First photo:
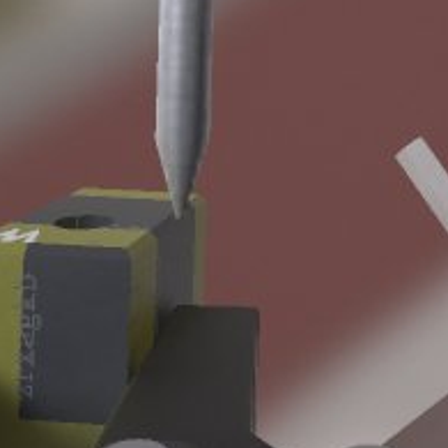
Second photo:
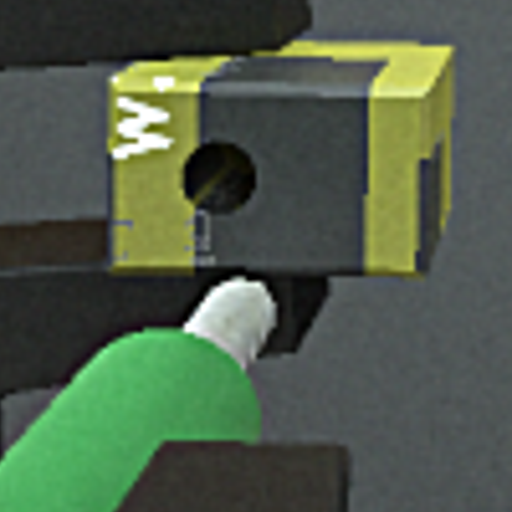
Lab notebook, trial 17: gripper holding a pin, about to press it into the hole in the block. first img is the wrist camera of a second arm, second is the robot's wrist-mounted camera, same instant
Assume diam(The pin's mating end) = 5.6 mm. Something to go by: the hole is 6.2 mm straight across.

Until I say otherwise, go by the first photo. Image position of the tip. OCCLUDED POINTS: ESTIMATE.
(179, 217)
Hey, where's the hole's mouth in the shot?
(84, 222)
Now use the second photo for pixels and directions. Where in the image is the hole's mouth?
(218, 178)
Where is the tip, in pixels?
(258, 286)
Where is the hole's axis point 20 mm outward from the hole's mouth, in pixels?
(161, 236)
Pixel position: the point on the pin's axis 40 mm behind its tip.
(136, 464)
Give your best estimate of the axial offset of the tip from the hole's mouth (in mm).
0.2 mm
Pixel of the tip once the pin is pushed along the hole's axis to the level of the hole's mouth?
(259, 285)
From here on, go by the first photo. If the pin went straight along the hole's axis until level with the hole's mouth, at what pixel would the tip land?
(179, 218)
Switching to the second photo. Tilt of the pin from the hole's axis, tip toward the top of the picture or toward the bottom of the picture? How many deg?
0.0 degrees
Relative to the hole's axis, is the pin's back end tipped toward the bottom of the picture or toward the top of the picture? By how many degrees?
0.0 degrees
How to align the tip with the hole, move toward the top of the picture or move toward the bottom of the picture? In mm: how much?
Up, 9.0 mm
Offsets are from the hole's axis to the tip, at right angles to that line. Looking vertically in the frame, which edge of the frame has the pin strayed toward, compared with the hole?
The bottom edge
